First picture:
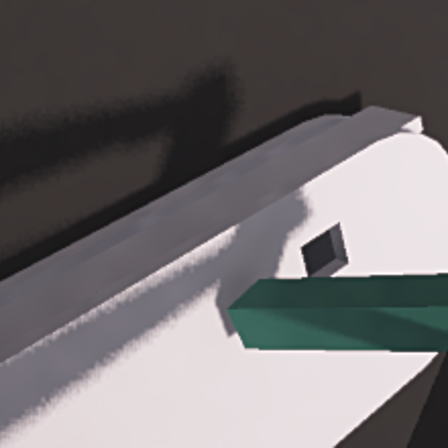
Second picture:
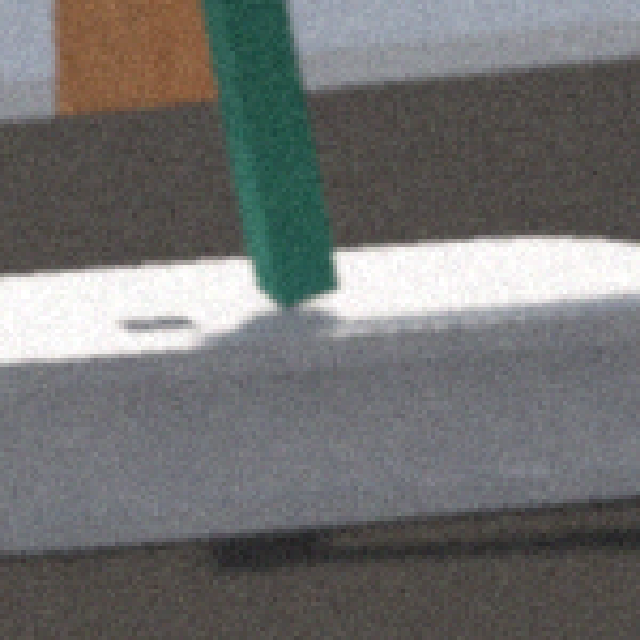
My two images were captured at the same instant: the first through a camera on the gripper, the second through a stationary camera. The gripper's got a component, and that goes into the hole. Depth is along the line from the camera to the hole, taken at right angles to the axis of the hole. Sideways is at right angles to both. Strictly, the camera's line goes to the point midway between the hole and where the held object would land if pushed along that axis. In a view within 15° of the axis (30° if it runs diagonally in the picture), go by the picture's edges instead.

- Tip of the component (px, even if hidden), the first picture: (250, 313)
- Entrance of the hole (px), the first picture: (325, 255)
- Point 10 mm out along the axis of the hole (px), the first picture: (363, 270)
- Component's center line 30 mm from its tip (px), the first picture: (400, 312)
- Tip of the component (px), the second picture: (298, 291)
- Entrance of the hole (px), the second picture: (156, 323)
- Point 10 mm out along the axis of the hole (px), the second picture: (154, 235)
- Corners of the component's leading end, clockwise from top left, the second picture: (260, 291), (313, 273), (337, 292), (283, 310)
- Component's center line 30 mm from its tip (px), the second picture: (252, 46)
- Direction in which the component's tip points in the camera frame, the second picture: [0.17, 0.89, 0.42]
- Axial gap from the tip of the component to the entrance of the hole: 2.4 mm
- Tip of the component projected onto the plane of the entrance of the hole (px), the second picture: (299, 312)
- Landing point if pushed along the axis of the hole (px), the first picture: (241, 309)
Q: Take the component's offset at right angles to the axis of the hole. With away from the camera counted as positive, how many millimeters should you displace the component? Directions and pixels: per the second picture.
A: -4.8 mm
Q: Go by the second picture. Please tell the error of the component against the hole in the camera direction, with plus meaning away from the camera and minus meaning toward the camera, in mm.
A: +4.8 mm
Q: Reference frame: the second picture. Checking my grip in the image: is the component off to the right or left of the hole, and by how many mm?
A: Right, 16.0 mm
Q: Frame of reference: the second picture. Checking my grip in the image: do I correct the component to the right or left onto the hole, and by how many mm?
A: Left, 16.0 mm
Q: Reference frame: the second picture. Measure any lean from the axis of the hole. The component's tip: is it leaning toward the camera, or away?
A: away
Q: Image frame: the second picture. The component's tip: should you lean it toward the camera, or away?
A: toward
